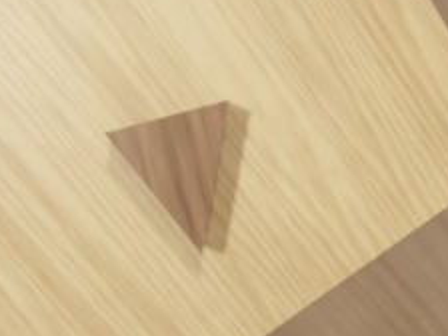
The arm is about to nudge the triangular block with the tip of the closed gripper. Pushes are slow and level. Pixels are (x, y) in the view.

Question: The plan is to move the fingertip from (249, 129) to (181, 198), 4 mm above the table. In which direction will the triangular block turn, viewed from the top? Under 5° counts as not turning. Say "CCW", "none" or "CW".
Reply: CW
